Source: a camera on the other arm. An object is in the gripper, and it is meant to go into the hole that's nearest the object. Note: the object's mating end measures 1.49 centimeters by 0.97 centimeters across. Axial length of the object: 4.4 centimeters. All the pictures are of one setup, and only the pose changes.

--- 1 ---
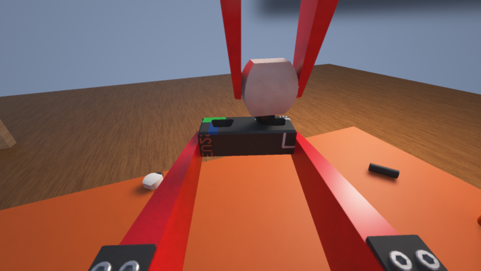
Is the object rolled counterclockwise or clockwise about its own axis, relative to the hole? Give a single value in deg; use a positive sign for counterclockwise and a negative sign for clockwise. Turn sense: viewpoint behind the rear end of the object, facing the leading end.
+7
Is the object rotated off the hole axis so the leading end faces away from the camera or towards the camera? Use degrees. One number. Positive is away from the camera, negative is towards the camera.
0
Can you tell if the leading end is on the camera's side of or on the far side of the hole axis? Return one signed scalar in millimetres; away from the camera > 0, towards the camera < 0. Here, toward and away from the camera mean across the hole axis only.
-1.9
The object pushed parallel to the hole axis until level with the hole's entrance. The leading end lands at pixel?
(265, 122)

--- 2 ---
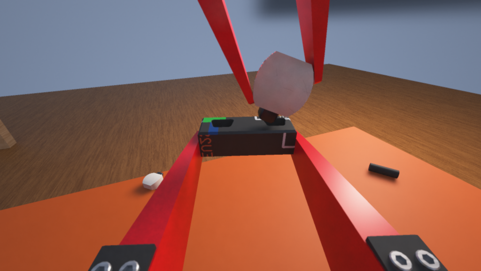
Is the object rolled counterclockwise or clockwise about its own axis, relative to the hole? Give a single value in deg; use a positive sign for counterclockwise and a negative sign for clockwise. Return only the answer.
-10
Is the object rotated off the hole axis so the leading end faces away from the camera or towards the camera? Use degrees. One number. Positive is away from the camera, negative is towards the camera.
-9
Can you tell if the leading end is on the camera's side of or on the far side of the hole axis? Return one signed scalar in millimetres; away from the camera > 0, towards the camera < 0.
-6.4
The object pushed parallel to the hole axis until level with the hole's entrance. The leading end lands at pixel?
(265, 125)

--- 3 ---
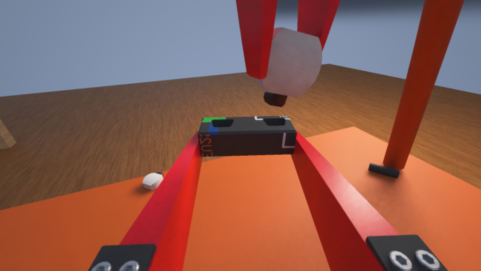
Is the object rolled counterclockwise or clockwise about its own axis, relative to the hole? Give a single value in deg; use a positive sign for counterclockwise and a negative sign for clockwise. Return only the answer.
+8
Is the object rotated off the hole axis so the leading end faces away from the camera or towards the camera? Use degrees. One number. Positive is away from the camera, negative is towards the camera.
-9
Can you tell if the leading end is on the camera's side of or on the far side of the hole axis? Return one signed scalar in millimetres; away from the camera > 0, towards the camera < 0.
-7.2
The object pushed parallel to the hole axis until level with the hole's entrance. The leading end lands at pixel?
(272, 126)

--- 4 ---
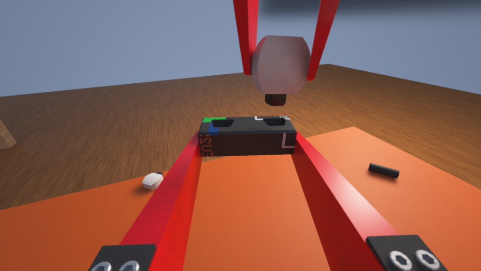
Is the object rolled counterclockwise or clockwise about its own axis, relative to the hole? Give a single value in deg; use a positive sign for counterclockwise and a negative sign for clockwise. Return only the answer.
+8
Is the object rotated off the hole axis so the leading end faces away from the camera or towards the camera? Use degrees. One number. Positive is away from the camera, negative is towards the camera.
-12
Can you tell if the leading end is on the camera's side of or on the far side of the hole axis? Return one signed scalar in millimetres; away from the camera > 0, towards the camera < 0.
+1.6
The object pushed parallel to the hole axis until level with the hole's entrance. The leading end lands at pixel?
(274, 120)

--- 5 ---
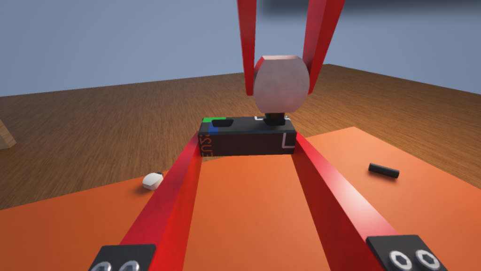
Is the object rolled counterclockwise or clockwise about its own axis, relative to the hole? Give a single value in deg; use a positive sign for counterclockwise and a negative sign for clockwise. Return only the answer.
0
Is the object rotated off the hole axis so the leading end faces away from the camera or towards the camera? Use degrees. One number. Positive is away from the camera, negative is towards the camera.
0
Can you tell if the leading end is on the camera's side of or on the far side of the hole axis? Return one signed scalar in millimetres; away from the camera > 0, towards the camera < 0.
0.0
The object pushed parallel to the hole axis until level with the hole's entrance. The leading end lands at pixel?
(274, 121)

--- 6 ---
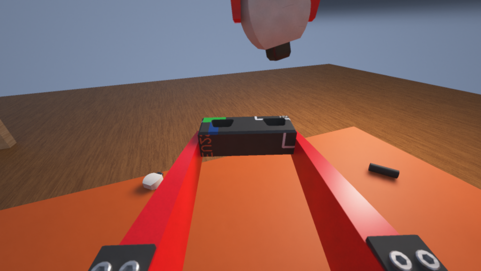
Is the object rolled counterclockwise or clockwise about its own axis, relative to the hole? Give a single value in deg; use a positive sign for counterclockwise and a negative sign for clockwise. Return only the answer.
+14
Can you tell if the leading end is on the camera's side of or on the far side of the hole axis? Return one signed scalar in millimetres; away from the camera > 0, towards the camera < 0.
+1.7
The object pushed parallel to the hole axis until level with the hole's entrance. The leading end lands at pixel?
(274, 120)

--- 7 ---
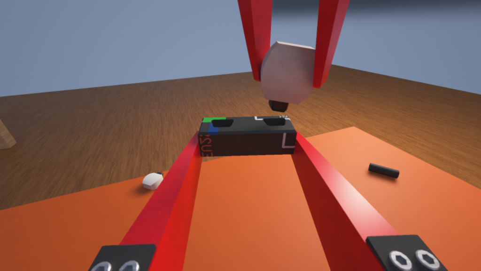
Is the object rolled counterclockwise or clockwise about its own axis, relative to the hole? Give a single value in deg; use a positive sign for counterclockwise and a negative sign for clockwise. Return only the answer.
-6
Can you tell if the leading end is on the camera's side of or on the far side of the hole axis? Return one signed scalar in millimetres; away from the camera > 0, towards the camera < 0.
+2.9
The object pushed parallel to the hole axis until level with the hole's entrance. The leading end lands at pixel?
(276, 120)

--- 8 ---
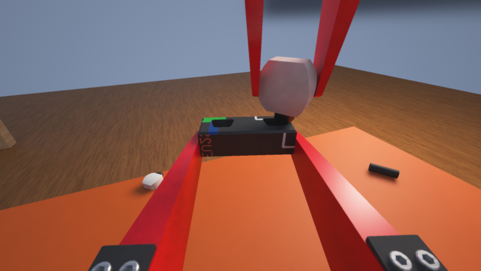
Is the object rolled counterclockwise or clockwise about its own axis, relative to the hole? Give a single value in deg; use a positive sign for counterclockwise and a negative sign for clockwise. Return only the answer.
-34
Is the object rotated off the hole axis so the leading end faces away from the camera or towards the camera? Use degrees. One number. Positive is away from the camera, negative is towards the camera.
+1
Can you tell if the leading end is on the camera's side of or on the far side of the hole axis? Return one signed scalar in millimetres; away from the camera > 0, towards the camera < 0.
+1.3
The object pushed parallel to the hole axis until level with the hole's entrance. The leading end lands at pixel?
(282, 121)
